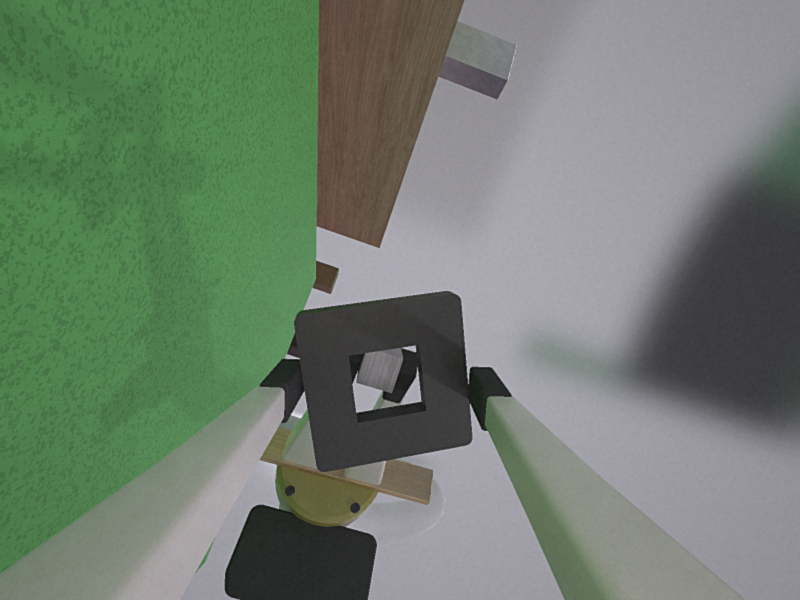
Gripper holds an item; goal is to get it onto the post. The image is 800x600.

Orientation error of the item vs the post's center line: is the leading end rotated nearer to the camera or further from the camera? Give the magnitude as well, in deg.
nearer, 2°
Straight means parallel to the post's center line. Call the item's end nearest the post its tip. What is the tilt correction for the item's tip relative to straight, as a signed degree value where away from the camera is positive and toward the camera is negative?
+2°
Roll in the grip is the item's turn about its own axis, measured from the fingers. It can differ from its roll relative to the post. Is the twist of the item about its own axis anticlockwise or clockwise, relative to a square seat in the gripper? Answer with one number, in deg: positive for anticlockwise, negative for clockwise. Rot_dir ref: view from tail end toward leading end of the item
9
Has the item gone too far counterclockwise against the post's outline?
Yes
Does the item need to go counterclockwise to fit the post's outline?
No
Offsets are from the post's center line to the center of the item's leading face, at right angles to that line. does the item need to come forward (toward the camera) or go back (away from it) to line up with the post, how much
forward, 0.6 mm
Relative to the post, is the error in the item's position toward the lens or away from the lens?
Away from the lens
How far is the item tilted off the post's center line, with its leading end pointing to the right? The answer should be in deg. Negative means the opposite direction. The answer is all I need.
-6
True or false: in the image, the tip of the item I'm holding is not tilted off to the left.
False
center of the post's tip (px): [379, 370]
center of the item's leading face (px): [385, 375]
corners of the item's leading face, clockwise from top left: [294, 310], [453, 289], [466, 433], [318, 460]
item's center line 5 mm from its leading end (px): [387, 381]
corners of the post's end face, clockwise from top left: [367, 347], [403, 358], [391, 393], [356, 382]
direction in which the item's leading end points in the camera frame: [-0.16, -0.16, 0.97]
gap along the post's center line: 3.4 mm
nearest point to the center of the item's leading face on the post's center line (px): [379, 374]
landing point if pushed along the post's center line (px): [385, 372]
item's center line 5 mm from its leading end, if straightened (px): [385, 381]
